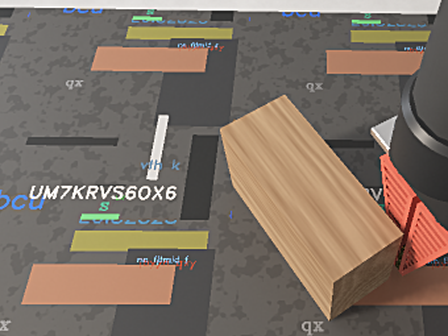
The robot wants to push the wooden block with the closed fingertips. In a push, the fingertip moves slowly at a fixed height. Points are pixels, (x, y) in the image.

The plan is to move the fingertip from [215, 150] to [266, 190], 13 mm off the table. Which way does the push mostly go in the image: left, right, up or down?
right

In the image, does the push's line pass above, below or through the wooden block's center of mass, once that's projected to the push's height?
Through it

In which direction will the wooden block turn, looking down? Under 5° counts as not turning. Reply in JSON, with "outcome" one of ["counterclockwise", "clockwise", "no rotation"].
{"outcome": "no rotation"}
